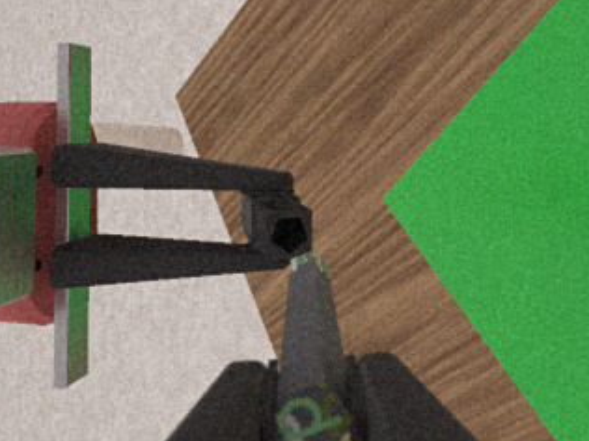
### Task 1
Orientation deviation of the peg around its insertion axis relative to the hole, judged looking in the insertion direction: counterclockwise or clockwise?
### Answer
counterclockwise
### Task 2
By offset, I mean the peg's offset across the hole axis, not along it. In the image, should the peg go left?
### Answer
No
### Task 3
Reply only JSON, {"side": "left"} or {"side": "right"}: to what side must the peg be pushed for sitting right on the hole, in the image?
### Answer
{"side": "right"}
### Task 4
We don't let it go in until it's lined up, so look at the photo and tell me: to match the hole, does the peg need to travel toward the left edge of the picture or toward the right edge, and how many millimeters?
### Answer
Toward the right edge, 1.0 mm
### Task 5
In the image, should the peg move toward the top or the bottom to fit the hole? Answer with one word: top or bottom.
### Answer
top
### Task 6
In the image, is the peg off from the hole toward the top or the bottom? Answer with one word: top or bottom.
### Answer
bottom
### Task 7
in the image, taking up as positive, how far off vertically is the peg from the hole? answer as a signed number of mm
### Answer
-4.3 mm
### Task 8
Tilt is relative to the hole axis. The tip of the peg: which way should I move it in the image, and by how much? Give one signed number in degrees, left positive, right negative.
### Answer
13°
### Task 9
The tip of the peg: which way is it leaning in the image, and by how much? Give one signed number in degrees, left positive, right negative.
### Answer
-13°
